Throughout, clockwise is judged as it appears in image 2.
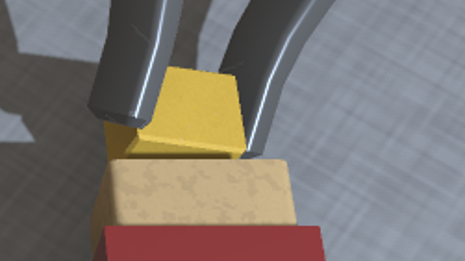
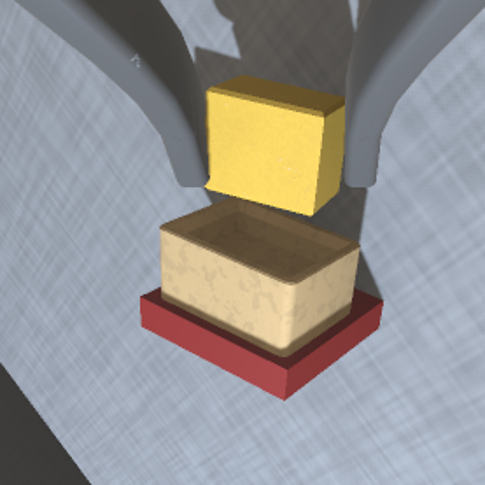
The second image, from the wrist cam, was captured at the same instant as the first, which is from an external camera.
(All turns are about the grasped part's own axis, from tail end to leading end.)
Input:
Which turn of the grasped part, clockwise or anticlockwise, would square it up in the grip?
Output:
anticlockwise
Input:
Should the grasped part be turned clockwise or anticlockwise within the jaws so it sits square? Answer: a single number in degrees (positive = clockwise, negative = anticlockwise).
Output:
-20
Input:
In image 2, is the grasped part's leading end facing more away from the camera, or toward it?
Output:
away
